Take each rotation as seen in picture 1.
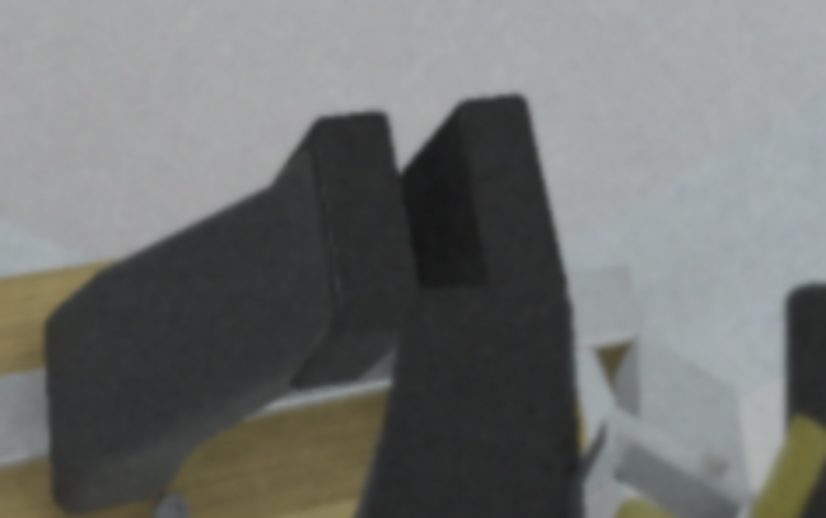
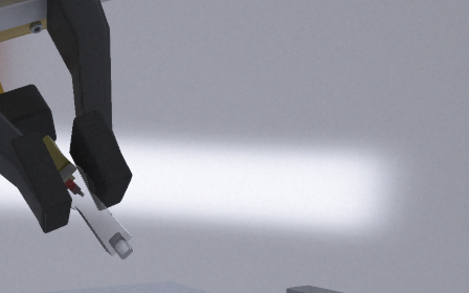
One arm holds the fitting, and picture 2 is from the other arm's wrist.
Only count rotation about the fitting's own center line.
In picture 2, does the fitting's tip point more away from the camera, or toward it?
Toward
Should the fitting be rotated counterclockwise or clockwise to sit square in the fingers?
Counterclockwise
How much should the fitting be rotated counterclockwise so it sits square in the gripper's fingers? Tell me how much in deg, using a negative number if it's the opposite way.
29.9
